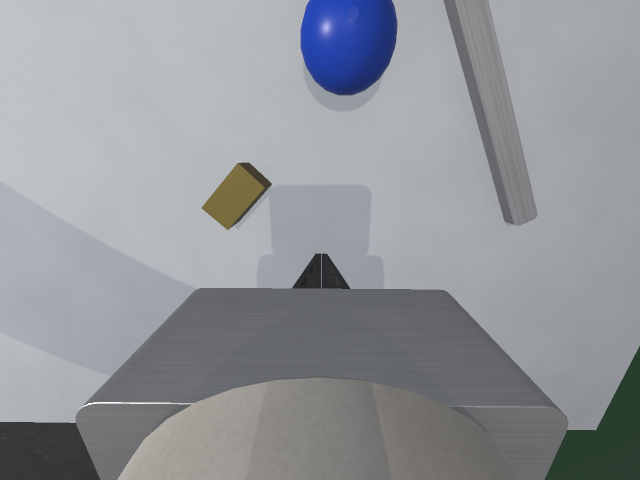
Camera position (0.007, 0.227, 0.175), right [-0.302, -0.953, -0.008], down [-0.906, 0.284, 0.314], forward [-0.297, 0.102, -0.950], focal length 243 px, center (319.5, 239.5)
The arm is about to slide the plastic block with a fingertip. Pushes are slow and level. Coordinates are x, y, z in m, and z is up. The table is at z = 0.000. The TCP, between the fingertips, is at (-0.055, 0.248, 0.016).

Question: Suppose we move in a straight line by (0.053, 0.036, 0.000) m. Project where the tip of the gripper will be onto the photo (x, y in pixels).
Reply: (243, 202)

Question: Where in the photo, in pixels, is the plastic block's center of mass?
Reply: (238, 195)

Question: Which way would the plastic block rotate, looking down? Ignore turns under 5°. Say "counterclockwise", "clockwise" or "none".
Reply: none

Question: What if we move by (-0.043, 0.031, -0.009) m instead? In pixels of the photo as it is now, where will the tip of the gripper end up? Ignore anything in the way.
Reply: (300, 312)

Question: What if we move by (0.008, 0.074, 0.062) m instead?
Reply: (171, 335)
